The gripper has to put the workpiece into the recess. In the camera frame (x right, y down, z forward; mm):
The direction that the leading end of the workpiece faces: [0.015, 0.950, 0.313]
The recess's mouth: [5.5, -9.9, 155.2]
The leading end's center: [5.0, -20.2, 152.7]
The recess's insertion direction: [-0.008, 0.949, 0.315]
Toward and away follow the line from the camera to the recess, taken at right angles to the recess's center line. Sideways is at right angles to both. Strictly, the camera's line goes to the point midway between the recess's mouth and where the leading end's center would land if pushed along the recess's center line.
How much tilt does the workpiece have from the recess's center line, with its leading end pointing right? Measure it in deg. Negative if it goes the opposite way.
1

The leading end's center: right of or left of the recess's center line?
Left

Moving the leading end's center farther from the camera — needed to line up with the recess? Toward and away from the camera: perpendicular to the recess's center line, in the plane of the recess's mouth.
No
